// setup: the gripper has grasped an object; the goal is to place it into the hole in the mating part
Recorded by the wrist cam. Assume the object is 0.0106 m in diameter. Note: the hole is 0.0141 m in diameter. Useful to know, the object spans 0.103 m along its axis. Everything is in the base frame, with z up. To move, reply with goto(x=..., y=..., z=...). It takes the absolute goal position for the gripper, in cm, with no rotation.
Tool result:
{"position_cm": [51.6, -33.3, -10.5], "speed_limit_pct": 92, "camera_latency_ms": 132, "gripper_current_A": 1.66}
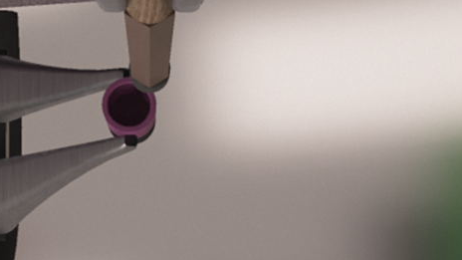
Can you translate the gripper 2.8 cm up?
goto(x=51.6, y=-33.3, z=-7.7)
